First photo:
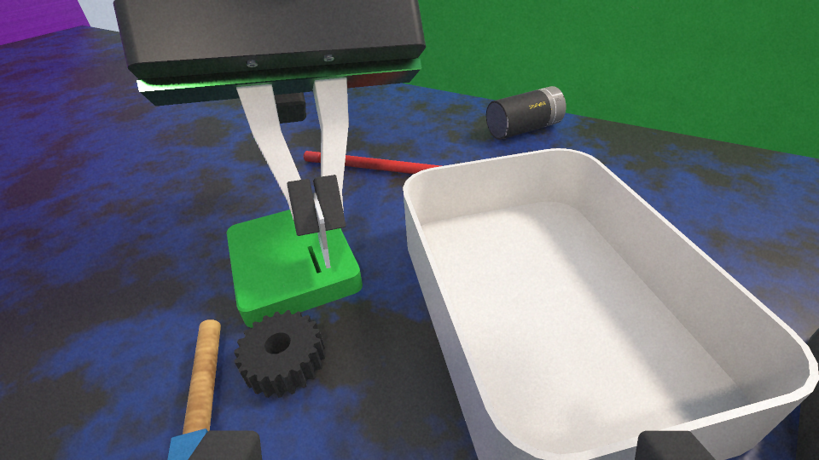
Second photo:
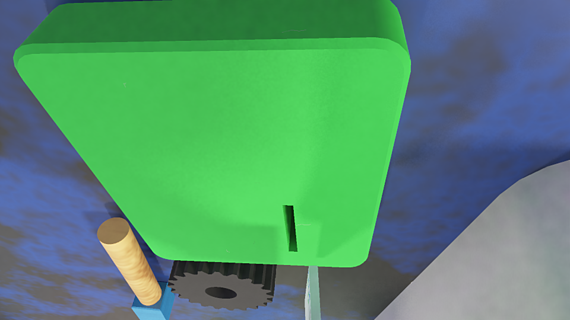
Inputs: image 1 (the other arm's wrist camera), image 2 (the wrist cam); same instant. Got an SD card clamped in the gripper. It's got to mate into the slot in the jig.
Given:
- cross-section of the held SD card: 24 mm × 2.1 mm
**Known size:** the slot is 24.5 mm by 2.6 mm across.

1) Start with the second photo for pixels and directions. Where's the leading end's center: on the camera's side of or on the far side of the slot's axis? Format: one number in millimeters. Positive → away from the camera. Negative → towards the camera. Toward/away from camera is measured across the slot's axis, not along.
9.8

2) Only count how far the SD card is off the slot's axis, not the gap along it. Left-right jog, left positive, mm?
5.9 mm

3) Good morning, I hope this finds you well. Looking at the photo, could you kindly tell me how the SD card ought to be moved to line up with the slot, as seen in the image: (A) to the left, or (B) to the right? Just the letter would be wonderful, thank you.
A

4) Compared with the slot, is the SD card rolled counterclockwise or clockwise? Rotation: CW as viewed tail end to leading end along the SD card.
clockwise

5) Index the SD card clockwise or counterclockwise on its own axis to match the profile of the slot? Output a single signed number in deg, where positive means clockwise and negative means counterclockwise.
-4
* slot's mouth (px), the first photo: (314, 259)
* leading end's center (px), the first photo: (324, 253)
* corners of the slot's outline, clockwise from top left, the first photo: (307, 246), (311, 245), (321, 272), (316, 273)
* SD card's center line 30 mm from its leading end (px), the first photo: (318, 208)
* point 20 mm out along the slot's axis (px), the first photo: (306, 232)
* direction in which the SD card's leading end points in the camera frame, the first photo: [-0.03, 0.78, 0.62]
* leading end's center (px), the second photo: (310, 284)
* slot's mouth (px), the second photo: (290, 230)
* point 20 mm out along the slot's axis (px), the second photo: (285, 308)
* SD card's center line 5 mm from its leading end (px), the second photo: (311, 303)
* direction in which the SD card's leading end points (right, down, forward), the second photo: [0.00, -0.77, 0.64]
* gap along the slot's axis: 10.1 mm
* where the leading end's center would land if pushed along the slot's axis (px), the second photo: (311, 249)
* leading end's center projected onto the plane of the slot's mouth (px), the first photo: (327, 267)

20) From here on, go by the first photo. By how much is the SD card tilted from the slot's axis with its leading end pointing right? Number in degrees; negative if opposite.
-4

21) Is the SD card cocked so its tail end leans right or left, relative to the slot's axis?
right
